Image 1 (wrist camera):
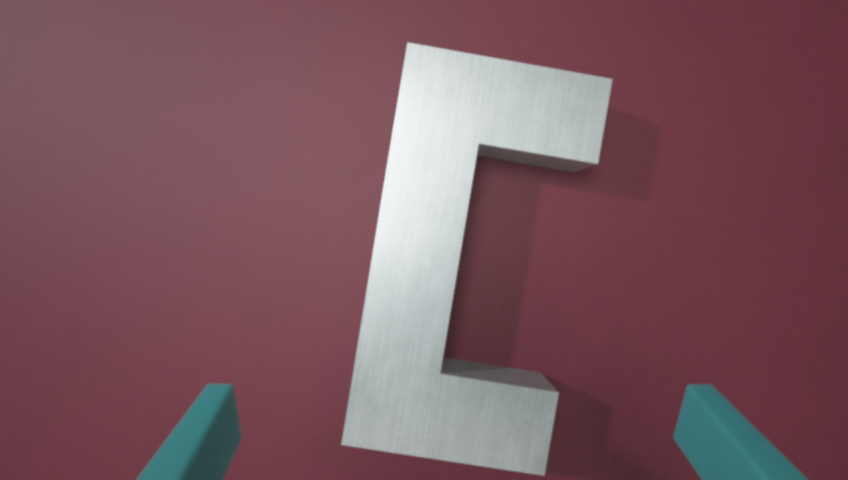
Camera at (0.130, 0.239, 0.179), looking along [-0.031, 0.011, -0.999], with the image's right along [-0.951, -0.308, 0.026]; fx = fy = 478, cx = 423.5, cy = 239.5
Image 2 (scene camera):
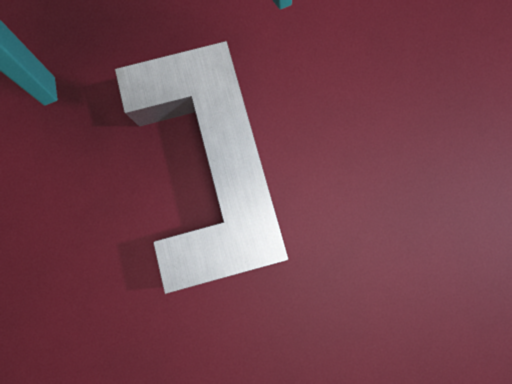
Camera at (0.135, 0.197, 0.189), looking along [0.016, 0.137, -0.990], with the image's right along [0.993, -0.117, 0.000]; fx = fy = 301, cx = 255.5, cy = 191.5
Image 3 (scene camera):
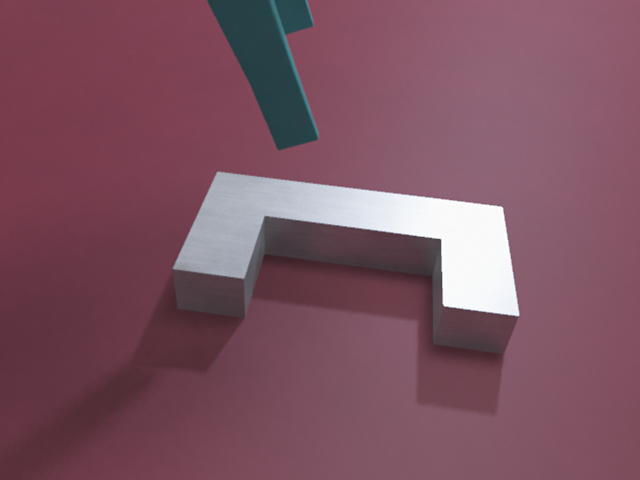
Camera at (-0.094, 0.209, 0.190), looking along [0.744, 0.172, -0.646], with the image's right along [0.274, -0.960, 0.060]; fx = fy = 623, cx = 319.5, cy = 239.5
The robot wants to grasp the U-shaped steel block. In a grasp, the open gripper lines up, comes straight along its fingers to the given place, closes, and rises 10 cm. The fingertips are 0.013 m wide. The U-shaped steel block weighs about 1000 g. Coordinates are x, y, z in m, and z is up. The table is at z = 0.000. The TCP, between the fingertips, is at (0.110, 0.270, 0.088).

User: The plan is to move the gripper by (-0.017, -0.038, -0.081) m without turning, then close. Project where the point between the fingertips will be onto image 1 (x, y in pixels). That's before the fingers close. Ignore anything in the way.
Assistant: (515, 241)

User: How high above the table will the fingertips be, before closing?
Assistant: 0.007 m

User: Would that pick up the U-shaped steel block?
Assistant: No
